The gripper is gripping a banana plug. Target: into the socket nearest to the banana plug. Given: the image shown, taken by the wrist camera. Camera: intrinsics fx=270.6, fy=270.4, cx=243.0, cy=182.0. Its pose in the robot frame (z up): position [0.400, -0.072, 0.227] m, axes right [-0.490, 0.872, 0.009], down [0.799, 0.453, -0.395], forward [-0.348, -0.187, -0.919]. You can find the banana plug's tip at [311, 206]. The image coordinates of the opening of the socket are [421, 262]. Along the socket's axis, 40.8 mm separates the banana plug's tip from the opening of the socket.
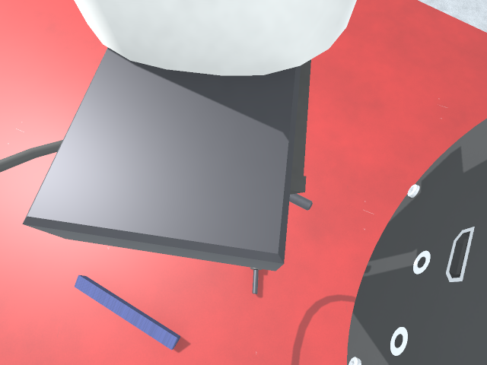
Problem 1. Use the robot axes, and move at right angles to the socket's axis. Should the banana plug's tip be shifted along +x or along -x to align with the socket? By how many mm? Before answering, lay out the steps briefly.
Move down in the image ≈ -0.2 mm, along [0.92, 0.00, -0.39]
Move farther from the camera ≈ -2.9 mm, along [-0.39, 0.00, -0.92]
x: -0.2 × 0.92 + -2.9 × -0.39 = 0.9 mm
Answer: 0.9 mm +x

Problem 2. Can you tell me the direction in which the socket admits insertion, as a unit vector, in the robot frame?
[0.00, 1.00, 0.00]

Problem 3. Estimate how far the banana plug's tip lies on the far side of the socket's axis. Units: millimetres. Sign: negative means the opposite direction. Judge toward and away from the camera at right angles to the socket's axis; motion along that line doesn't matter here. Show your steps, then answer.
Leading end at [311, 206], socket at [421, 262]
Gap along the axis ≈ 40.8 mm
Pushed straight in, it lands at [417, 260]
Its miss has a component of 4.4 px farther from the camera
Scale that way ≈ 1.48 px/mm
Offset = 4.4 / 1.48 = 3.0 mm
Answer: 3.0

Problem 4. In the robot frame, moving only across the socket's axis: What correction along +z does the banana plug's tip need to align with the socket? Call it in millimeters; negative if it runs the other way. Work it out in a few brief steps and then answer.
Move down in the image ≈ -0.2 mm, along [0.92, 0.00, -0.39]
Move farther from the camera ≈ -2.9 mm, along [-0.39, 0.00, -0.92]
z: -0.2 × -0.39 + -2.9 × -0.92 = 2.7 mm
Answer: 2.7

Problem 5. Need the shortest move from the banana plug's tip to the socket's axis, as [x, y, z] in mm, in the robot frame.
[0.9, 0.0, 2.8]

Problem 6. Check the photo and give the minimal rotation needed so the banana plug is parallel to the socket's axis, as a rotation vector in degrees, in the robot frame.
[0, 0, 0]

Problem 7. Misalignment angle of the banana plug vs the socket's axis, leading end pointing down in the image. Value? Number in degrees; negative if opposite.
0

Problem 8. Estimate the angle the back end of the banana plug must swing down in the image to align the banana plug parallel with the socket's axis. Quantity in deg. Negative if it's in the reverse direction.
0
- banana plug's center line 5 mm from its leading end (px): [298, 200]
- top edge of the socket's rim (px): [424, 256]
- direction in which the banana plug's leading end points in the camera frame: [0.87, 0.45, -0.19]
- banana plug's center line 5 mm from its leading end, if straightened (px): [299, 200]
